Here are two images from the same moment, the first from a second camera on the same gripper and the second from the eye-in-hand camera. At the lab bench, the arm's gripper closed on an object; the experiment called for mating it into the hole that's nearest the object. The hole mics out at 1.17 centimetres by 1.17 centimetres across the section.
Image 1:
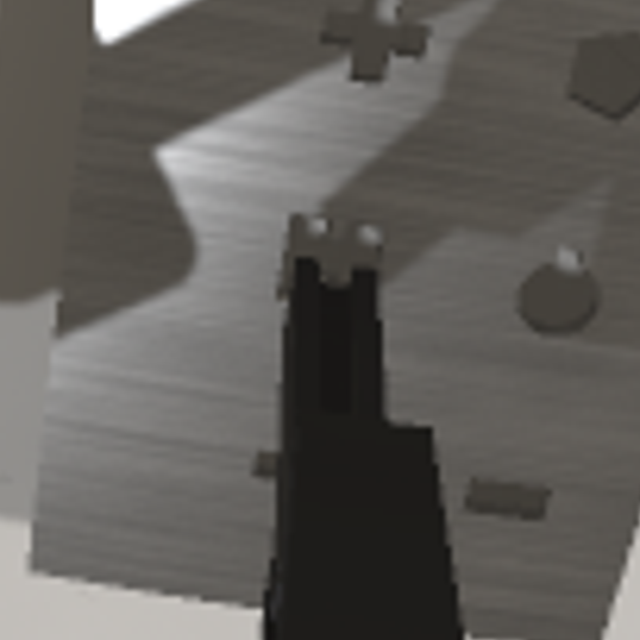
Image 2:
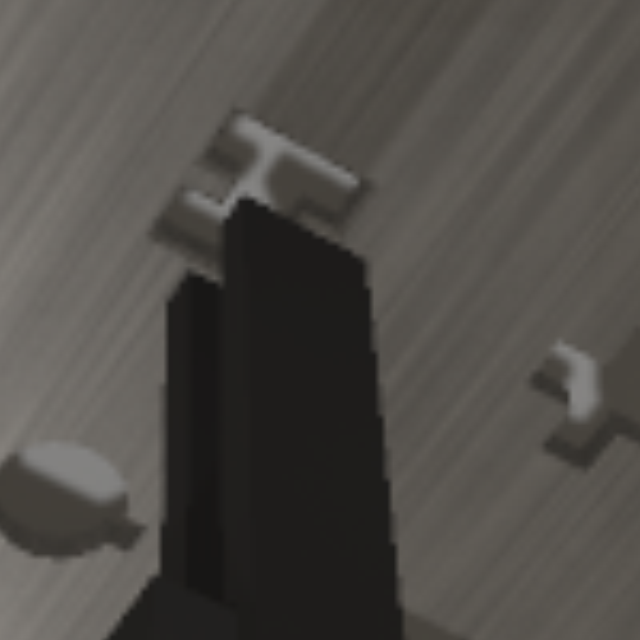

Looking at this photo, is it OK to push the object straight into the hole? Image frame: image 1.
Yes. It's lined up and straight, so guide it straight in.
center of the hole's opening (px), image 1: (331, 264)
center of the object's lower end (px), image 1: (330, 298)
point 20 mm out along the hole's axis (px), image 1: (329, 335)
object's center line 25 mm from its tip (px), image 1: (330, 397)
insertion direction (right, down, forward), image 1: [0.00, -0.36, 0.93]
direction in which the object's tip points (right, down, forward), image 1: [-0.01, -0.36, 0.93]
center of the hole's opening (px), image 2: (262, 212)
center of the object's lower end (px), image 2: (266, 280)
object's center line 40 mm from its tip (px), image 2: (279, 629)
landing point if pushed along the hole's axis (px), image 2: (262, 211)
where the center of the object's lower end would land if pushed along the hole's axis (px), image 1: (330, 264)
